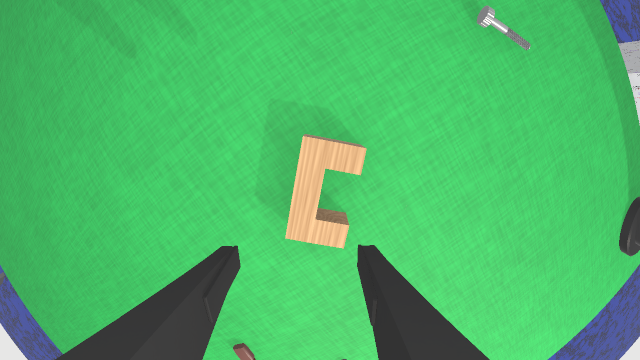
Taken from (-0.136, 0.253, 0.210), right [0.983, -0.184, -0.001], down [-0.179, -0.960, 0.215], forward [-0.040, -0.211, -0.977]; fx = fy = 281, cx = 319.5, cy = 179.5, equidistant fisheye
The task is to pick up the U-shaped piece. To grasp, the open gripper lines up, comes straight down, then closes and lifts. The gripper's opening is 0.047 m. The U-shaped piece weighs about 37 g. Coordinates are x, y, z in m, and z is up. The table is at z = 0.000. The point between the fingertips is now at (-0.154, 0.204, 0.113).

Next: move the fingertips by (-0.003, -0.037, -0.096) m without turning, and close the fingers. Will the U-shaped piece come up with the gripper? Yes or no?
No

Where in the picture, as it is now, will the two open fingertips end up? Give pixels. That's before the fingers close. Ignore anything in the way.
(282, 241) and (344, 240)

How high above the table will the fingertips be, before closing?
0.017 m

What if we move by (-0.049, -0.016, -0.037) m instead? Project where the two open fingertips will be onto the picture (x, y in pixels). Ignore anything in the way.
(187, 259) and (264, 263)

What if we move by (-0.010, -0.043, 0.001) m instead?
(246, 336) and (346, 337)

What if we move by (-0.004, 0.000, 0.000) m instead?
(229, 257) and (346, 257)

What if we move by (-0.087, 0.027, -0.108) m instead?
(171, 176) and (222, 174)

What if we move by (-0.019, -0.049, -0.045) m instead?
(252, 294) and (327, 295)

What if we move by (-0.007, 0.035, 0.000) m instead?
(198, 175) and (322, 172)

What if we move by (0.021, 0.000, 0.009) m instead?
(287, 260) and (415, 255)

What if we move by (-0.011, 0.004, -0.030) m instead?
(233, 224) and (326, 224)
